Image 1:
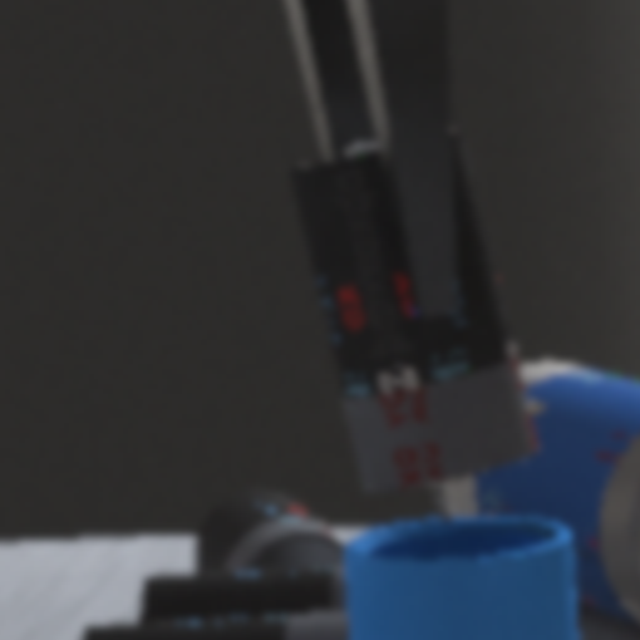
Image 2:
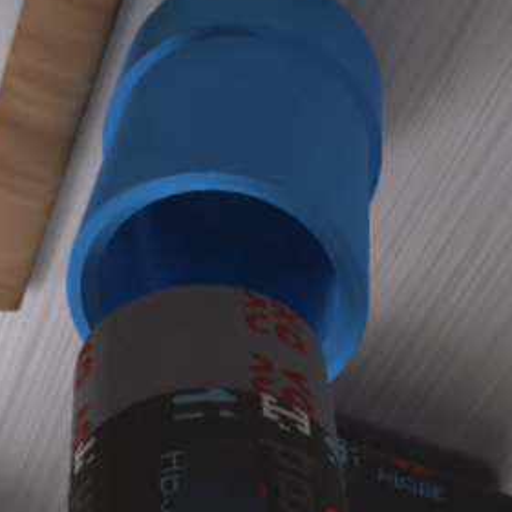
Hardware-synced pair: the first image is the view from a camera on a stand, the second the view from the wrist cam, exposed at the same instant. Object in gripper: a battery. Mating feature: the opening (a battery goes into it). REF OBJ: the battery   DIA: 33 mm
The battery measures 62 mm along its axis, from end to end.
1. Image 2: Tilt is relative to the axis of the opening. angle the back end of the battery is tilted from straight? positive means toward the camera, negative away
-5°
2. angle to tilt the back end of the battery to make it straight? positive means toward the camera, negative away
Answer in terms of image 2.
+5°
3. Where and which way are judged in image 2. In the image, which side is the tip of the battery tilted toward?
Left
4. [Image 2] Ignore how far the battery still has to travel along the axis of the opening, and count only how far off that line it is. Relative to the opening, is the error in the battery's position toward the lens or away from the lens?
Away from the lens
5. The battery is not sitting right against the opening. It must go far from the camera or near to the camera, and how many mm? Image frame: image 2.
Near to the camera, by 4 mm.
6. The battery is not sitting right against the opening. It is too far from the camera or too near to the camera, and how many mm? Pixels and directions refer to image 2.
Too far from the camera, by 4 mm.
